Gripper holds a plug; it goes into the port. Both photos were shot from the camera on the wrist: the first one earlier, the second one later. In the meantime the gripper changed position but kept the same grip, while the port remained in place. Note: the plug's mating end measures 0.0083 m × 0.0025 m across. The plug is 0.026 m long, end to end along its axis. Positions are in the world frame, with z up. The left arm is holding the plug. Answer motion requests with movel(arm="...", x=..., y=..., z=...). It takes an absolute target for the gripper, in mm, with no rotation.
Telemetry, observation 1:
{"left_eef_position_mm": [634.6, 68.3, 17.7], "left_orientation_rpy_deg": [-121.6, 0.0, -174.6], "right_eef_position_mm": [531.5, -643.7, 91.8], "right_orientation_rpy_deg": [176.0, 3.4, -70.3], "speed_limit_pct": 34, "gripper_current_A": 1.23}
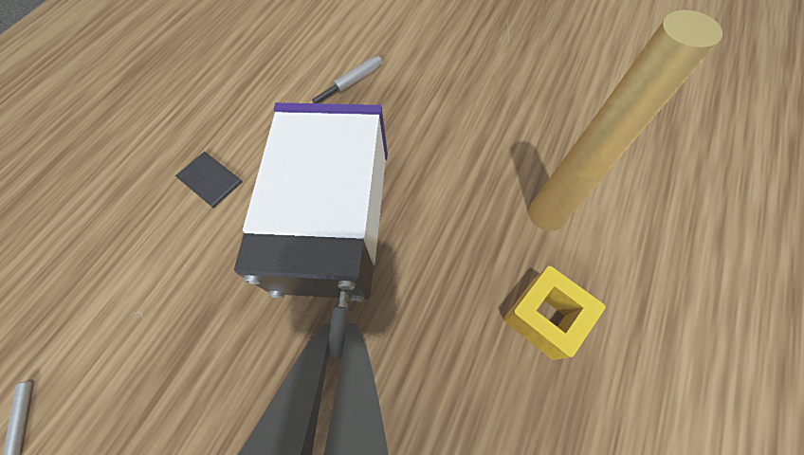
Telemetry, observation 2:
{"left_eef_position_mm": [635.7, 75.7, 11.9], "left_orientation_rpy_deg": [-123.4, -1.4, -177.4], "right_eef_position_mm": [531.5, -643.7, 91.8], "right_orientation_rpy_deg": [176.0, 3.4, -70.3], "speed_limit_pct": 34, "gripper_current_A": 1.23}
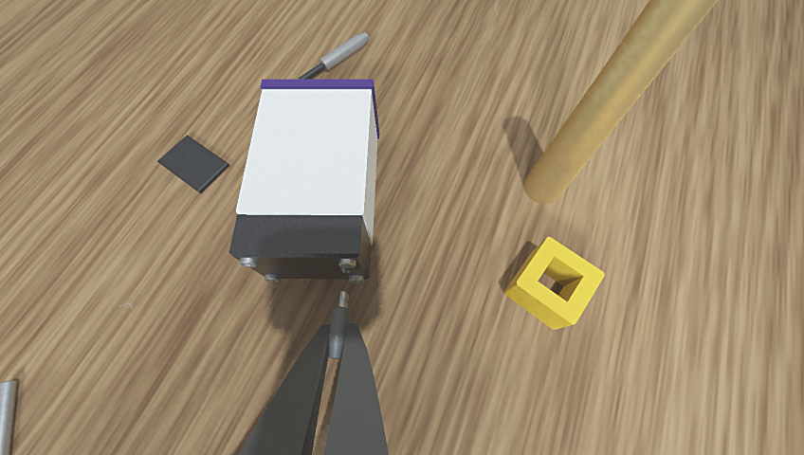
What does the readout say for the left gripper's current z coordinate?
11.9
